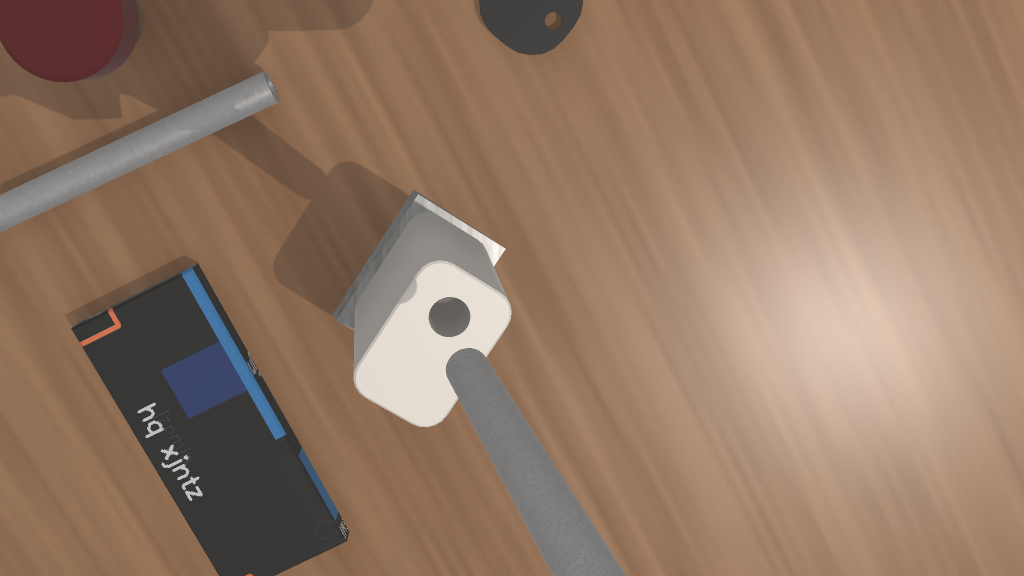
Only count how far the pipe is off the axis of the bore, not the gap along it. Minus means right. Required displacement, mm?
0.8 mm
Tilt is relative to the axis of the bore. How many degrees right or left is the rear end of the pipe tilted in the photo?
7° right.
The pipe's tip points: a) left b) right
a
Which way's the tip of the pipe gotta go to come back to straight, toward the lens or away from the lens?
Away
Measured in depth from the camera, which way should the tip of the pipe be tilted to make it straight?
Away from the camera
